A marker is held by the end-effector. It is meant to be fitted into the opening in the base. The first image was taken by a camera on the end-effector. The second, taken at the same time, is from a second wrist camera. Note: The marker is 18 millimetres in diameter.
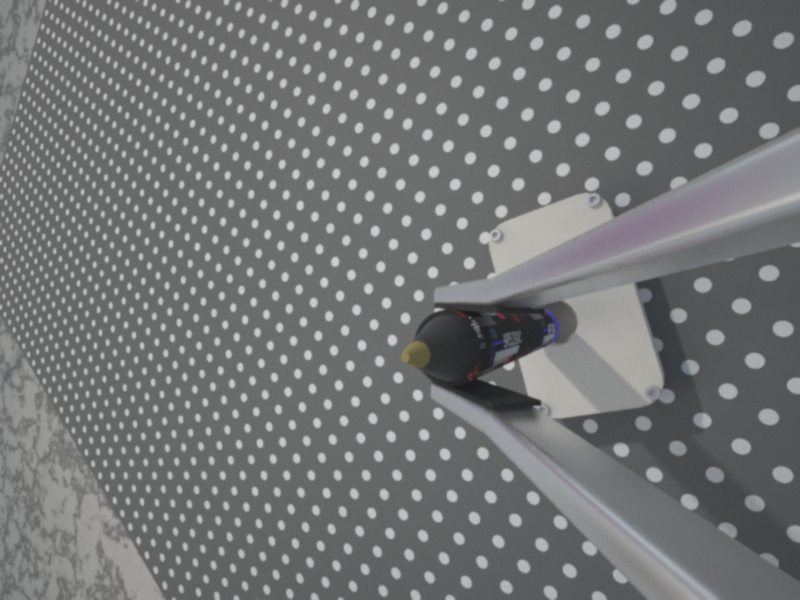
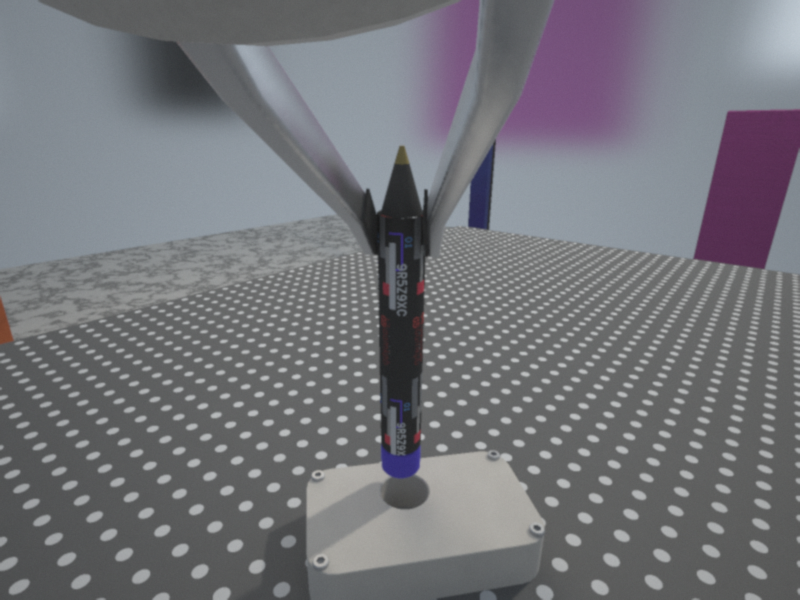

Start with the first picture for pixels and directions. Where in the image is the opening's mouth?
(552, 322)
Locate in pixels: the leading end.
(539, 327)
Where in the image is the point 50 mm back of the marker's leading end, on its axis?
(514, 333)
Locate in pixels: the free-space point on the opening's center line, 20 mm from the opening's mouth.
(542, 323)
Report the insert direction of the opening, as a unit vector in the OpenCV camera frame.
[0.51, 0.02, 0.86]
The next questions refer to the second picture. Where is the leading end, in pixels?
(400, 465)
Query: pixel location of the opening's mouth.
(404, 490)
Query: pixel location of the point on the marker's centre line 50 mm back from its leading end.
(401, 373)
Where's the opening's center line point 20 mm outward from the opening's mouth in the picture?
(405, 454)
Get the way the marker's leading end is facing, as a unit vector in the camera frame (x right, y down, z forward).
[0.00, 0.92, 0.40]
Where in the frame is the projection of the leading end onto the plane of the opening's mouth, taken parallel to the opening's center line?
(400, 484)
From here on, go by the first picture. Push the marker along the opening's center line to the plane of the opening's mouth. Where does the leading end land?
(544, 326)
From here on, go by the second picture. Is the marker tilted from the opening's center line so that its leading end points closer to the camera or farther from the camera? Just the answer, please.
Farther
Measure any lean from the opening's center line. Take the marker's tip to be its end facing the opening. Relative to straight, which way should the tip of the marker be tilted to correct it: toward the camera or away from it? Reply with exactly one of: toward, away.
toward
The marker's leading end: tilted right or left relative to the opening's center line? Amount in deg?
Right, 0.4°
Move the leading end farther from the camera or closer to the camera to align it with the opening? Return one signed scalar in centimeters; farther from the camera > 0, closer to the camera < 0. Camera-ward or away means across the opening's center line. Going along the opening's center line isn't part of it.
-0.38
